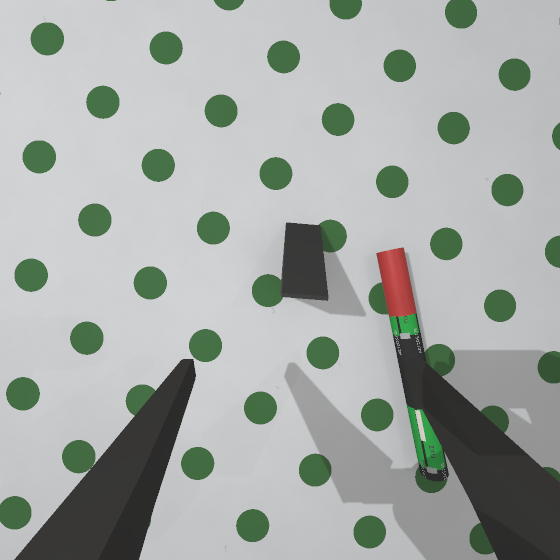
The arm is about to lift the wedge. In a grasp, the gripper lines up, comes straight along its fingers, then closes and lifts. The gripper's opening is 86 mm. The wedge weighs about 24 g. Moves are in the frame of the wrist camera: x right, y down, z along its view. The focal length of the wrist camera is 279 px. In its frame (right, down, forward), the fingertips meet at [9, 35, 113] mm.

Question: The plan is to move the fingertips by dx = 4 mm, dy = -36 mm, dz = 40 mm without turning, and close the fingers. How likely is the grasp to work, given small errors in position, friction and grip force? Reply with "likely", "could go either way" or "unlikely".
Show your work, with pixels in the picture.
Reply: Open fingertips: [224, 278] and [381, 277]
Their height above the table: 27 mm
Way in: clear.
The fingers overlap it by 24 mm from their tips.
Width at the pads: 22 mm
Once gripped, the pads press on it head-on.
Weight: about 24 g
Center of mass: [301, 268]
The pads can hold that.
Answer: likely

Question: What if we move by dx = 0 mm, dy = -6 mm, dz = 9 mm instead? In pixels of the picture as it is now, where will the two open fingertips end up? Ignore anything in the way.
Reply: [200, 348] and [397, 346]

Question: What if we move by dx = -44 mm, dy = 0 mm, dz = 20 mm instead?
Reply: [114, 354] and [295, 352]

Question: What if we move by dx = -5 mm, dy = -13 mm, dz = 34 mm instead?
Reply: [204, 322] and [367, 322]

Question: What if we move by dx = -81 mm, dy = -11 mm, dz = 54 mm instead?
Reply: [86, 319] and [230, 319]
